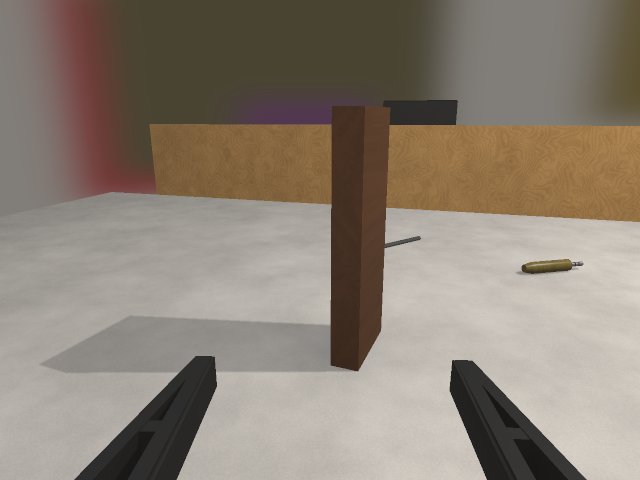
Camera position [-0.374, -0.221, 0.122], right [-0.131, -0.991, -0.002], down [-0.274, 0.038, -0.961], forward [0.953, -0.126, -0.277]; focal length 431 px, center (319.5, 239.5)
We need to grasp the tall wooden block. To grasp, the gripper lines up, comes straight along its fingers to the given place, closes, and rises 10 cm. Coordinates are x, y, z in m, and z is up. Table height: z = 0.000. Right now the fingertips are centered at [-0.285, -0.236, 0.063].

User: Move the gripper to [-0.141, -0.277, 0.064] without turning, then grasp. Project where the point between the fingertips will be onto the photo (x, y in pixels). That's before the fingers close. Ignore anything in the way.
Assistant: [362, 221]

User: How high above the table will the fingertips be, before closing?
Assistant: 0.064 m

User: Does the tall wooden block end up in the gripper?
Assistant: Yes.
